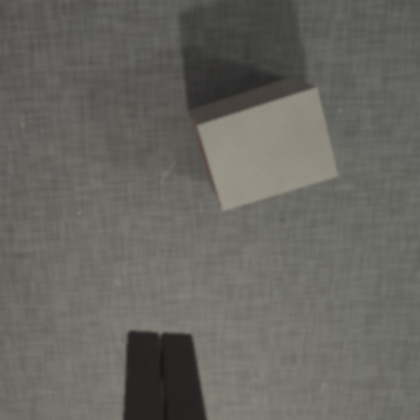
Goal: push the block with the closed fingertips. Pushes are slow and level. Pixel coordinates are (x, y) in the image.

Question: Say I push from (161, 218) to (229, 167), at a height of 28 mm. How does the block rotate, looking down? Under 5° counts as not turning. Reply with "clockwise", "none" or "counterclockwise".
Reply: none
